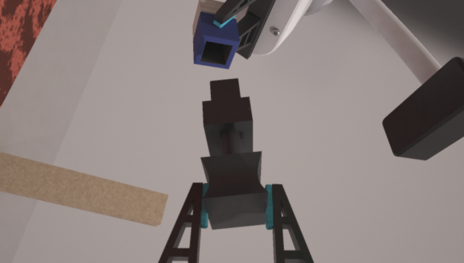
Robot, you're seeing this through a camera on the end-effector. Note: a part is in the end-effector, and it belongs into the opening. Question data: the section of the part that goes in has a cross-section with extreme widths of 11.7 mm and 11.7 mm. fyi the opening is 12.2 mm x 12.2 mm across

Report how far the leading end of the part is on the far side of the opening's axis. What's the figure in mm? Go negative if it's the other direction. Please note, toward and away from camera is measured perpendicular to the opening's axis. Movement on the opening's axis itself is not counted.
-1.3
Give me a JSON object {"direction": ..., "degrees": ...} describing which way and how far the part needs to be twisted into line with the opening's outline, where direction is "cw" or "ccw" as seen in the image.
{"direction": "cw", "degrees": 20.1}
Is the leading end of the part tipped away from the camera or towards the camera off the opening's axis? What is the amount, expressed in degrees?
Towards, 0.2°
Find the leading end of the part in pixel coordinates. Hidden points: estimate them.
(224, 88)
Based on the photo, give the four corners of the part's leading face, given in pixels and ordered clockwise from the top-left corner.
(210, 80), (237, 78), (238, 95), (213, 98)
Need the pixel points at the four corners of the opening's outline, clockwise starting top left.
(206, 41), (232, 45), (225, 65), (200, 61)
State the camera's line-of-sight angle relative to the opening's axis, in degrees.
42.4°
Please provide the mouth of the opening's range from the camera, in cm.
15.7 cm
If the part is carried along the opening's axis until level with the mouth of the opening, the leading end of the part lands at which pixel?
(221, 51)
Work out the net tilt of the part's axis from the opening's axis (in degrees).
0.2°
